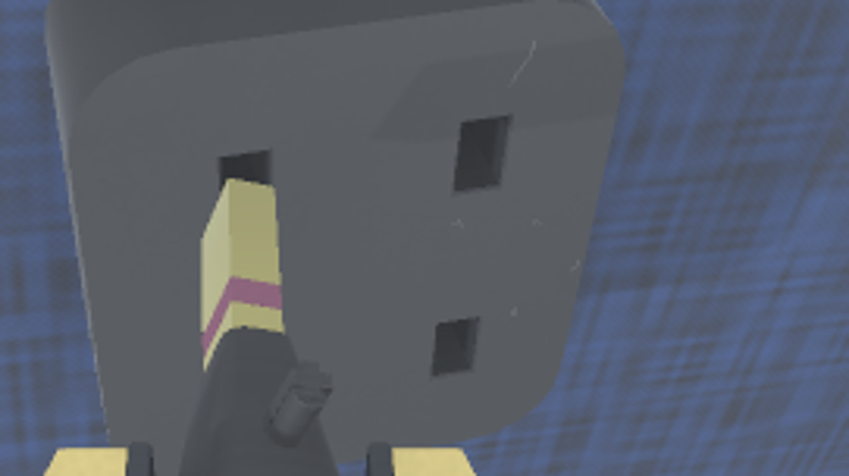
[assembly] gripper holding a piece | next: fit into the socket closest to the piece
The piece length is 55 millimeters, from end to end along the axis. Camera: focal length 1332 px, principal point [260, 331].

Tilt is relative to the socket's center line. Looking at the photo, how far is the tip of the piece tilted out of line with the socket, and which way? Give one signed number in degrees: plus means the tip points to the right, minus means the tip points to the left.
11°

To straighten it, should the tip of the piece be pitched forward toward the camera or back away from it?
The tip should be pitched back away from the camera.

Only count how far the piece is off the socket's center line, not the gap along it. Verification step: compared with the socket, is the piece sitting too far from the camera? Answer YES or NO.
NO

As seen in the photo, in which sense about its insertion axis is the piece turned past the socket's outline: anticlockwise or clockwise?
clockwise

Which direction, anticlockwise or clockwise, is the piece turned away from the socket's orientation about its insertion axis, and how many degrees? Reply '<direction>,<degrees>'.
clockwise,18

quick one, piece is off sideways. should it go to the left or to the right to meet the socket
to the right

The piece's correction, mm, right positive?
1 mm
